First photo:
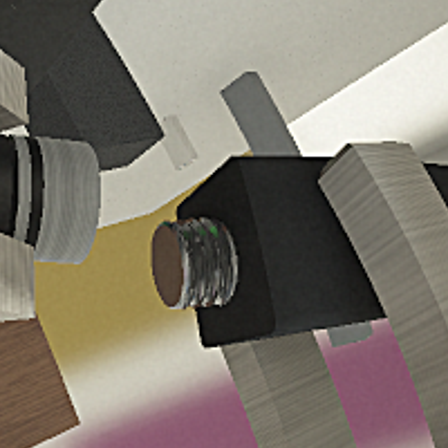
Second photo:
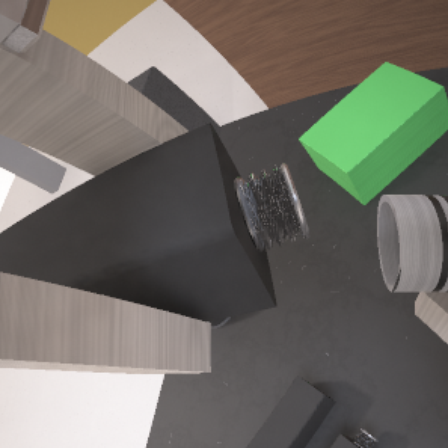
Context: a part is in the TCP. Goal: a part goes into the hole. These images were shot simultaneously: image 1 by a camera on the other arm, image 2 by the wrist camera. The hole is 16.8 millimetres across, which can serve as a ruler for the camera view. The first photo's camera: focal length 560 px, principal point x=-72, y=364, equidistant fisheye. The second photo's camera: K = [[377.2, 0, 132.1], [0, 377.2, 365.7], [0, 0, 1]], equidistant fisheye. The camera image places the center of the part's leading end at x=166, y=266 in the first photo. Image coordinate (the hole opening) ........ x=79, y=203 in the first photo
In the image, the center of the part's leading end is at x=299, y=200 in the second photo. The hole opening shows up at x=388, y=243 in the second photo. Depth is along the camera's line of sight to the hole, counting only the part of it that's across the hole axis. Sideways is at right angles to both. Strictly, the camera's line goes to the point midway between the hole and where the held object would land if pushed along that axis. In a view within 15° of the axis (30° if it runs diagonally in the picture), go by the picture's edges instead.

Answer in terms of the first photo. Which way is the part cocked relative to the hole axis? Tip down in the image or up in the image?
Down
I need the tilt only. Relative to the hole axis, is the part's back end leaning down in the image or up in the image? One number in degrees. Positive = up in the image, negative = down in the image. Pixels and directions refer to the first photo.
11
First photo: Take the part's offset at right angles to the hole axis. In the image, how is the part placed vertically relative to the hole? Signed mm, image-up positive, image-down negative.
-9.1 mm
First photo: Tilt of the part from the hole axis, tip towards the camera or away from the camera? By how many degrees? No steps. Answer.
Away, 4°
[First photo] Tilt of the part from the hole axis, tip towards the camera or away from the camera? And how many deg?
Away, 4°
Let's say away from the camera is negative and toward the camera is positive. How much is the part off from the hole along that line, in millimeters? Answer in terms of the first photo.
-3.0 mm
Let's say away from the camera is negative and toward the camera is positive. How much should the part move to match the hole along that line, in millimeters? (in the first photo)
+3.0 mm
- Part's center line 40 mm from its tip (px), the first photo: x=338, y=250
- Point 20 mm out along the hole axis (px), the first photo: x=188, y=215
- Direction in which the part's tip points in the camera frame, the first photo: [-0.99, 0.14, 0.05]
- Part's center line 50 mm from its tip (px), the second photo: x=90, y=270
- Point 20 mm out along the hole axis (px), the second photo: x=294, y=246
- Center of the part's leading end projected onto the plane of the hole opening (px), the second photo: x=387, y=196
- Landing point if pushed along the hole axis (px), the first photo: x=70, y=258
